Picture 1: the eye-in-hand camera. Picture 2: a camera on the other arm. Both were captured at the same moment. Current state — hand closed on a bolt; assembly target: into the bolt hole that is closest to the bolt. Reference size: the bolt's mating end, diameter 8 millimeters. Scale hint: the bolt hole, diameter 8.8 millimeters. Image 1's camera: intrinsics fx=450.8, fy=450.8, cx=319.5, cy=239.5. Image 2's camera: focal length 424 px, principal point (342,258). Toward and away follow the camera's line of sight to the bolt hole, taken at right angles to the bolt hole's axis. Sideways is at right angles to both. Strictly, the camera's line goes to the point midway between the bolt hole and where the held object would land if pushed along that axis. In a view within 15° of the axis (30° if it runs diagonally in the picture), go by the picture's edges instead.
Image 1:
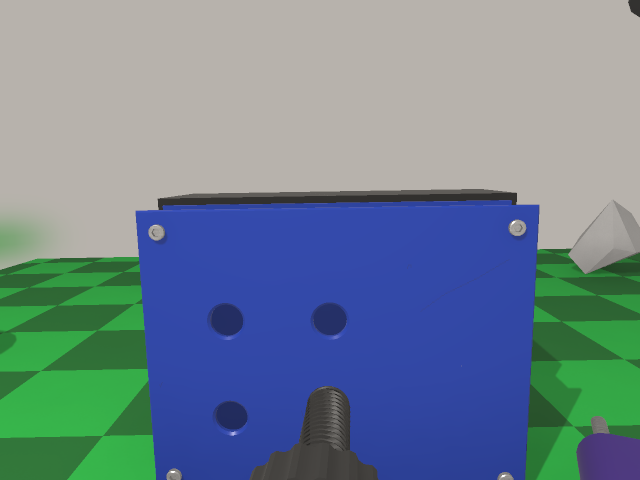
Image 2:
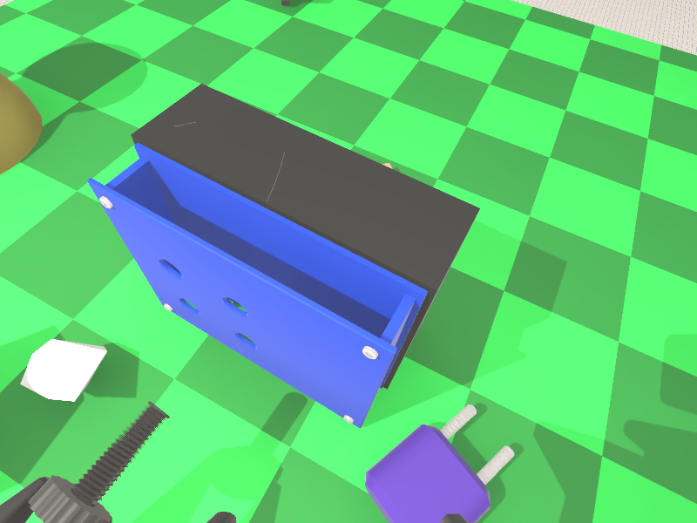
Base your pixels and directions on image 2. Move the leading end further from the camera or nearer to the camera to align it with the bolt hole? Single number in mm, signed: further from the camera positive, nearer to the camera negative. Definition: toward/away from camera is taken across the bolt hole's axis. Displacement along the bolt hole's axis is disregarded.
-3

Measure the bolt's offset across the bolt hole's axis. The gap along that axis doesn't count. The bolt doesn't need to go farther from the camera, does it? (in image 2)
No, it doesn't.

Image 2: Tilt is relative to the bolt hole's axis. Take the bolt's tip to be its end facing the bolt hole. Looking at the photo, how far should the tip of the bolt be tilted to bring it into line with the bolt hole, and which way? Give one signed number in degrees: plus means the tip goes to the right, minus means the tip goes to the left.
-2°

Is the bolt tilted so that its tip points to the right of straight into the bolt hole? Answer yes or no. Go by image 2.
yes

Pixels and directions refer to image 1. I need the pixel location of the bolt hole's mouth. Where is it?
(329,321)

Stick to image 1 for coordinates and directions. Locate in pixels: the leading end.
(328,405)

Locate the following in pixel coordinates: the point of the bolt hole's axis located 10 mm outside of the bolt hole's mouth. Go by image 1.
(329,334)

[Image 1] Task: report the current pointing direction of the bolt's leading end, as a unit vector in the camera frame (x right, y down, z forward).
[0.07, -0.15, 0.99]

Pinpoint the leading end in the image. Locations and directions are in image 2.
(159,408)

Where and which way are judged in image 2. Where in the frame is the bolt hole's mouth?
(235,307)

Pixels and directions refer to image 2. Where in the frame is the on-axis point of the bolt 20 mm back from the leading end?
(102,475)

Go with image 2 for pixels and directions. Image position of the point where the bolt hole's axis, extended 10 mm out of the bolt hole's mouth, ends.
(215,331)

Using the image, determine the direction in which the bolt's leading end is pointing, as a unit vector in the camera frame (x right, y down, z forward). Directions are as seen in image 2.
[0.53, -0.68, 0.50]

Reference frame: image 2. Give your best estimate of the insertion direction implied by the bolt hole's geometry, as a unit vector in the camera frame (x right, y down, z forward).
[0.50, -0.70, 0.51]

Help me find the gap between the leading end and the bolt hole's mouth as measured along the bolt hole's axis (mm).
36

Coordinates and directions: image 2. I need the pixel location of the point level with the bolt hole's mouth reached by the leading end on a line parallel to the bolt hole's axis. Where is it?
(238,313)

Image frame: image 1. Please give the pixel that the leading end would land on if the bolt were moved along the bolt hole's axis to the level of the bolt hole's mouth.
(331,335)

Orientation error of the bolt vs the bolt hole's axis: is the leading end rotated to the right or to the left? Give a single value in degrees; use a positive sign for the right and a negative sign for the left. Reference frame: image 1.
2

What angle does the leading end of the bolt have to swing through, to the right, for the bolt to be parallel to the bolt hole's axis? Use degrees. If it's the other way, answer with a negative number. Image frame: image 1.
-2
